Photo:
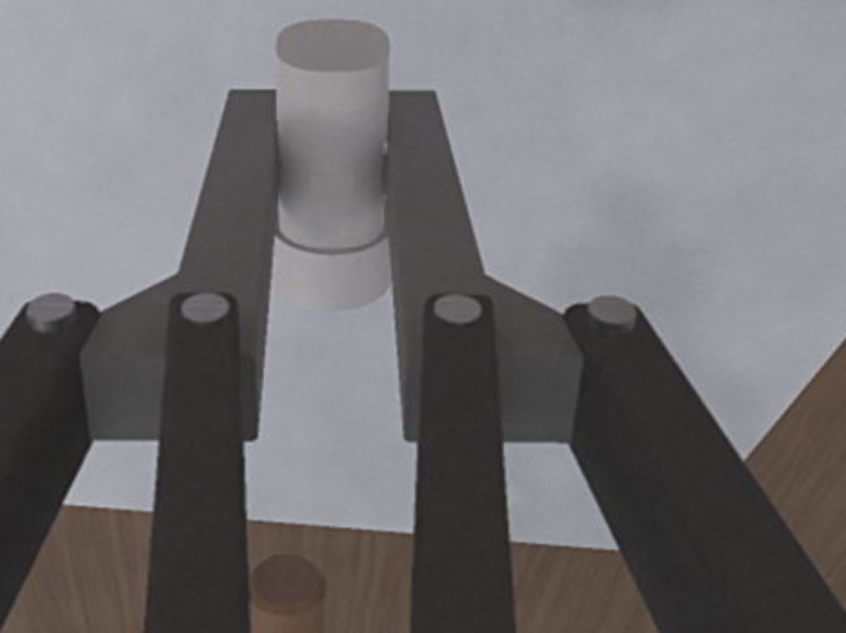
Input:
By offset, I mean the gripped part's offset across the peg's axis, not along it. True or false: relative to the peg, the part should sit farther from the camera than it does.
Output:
False

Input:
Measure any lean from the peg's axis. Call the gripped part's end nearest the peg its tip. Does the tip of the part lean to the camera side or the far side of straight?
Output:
It leans to the far side, by 6°.

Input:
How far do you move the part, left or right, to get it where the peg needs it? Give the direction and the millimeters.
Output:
5.5 mm left

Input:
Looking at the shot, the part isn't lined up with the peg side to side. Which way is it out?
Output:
Right

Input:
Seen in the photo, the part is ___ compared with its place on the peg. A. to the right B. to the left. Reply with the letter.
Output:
A
